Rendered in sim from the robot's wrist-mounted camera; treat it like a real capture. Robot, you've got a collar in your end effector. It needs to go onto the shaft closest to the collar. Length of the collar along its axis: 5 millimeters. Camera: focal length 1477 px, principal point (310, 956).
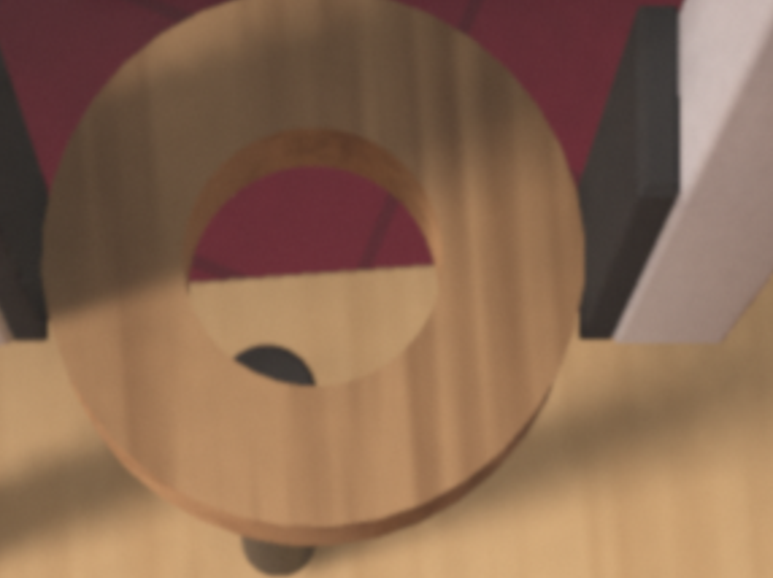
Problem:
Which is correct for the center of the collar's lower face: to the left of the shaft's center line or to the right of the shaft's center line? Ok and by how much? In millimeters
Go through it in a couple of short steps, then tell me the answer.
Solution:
Bottom at (312, 289), shaft at (266, 391)
Gap along the axis ≈ 16.3 mm
Pushed straight on, it lands at (313, 383)
Its miss has a component of 46.6 px right
Scale that way ≈ 12.4 px/mm
Offset = 46.6 / 12.4 = 3.8 mm
So: 3.8 mm right
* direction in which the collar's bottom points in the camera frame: [0.00, 0.01, 1.00]
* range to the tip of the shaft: 12.8 cm
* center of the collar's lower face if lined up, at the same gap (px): (259, 299)
